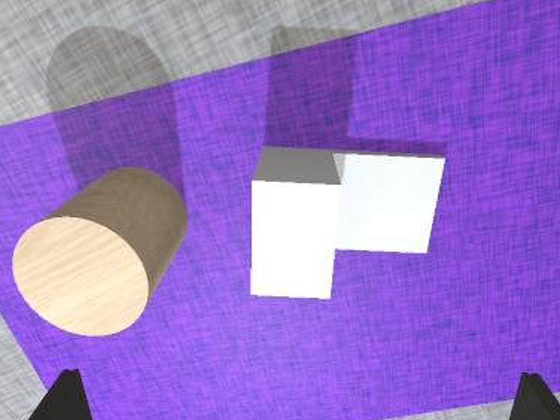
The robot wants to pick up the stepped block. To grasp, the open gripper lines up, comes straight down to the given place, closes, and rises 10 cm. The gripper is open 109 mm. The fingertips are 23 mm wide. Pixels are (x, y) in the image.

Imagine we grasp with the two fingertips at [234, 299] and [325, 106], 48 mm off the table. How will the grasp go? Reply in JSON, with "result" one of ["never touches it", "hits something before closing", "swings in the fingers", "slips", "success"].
{"result": "success"}
